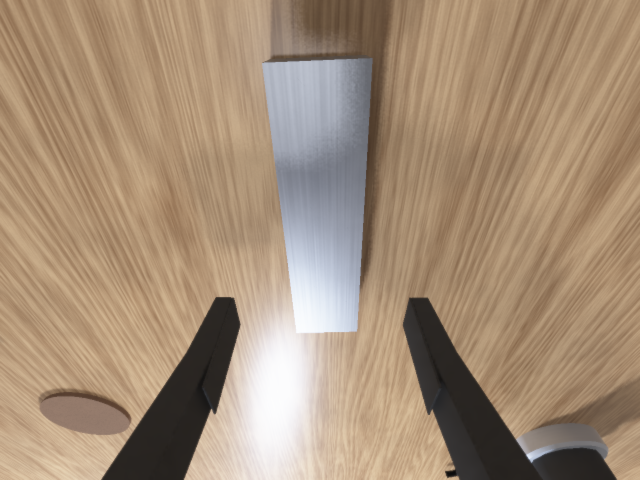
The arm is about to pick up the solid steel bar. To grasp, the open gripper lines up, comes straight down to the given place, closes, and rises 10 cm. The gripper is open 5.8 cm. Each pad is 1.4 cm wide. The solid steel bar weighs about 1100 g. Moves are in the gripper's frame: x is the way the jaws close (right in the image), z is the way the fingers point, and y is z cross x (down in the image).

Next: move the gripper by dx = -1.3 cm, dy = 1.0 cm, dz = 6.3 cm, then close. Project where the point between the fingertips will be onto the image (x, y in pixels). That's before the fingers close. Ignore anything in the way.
[297, 234]

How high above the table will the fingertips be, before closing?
1.7 cm

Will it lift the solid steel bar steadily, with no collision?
No
